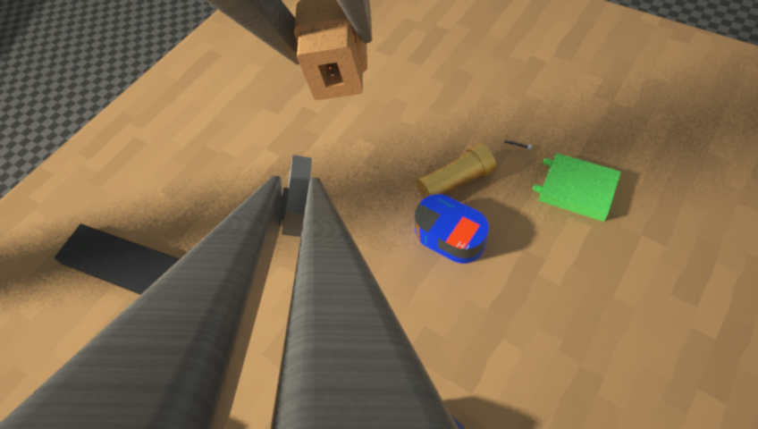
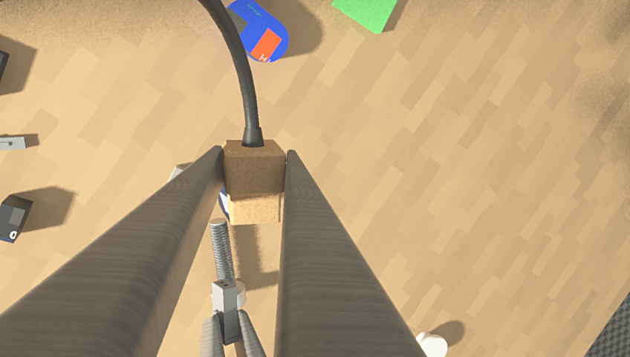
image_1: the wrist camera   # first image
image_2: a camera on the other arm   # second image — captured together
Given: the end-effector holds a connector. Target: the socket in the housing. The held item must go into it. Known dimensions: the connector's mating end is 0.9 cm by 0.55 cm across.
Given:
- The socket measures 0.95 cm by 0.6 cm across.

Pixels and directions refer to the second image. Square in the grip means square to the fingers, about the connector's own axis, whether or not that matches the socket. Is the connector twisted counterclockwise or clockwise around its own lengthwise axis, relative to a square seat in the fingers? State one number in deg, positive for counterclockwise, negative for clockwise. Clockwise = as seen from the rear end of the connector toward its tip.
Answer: -8
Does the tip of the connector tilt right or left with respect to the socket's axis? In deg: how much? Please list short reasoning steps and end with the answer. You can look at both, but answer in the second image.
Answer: Tip at (224, 283)
20 mm back along its center line: (225, 334)
If it were straight, that would be at (224, 331)
The difference has a component of 1.3 px right
At about 2.7 px/mm, that's 1.3 / 2.7 = 0.5 mm
Its rear end leans asin(0.5 / 20) = 1° that way, so its tip points left
Answer: left, 1°
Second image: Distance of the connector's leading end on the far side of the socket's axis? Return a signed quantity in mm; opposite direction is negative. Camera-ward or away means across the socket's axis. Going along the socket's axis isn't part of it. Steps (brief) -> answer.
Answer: The second image: tip at (224, 283), socket at (252, 213)
The first image: tip at (300, 166), socket at (331, 75)
Let g be the gap along the axis, d the offset away from the second image's camera, and s the offset to the right in the second image
s ≈ -10.4 mm
In the second image it looks 25.8 mm out along the axis: 0.94 g - 0.34 d - 0.01 s = 25.8
In the first image it looks 26.2 mm out along the axis: 0.7 g + 0.67 d - 0.25 s = 26.2
Solving: g = 29.1 mm, d = 4.8 mm
Answer: 4.8
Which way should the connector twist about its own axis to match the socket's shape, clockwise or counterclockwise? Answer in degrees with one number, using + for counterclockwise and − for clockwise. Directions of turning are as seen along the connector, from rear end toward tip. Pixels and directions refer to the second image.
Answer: 24
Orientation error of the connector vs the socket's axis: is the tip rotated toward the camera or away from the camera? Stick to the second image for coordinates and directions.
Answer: away
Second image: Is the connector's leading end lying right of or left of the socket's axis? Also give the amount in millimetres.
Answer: left, 10.4 mm
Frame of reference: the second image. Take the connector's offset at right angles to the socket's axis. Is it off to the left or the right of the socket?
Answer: left
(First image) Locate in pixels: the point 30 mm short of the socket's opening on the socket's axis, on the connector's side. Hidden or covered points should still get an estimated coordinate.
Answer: (328, 152)
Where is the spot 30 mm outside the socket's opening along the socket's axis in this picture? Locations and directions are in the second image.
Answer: (252, 291)
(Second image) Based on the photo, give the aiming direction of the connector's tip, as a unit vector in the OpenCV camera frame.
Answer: [0.00, -0.99, -0.16]
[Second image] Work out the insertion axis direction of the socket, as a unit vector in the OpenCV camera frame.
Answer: [0.04, -0.96, -0.26]
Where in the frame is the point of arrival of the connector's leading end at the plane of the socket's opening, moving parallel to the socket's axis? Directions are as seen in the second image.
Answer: (222, 209)
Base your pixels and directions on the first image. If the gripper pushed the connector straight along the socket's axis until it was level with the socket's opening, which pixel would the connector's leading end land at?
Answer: (305, 92)
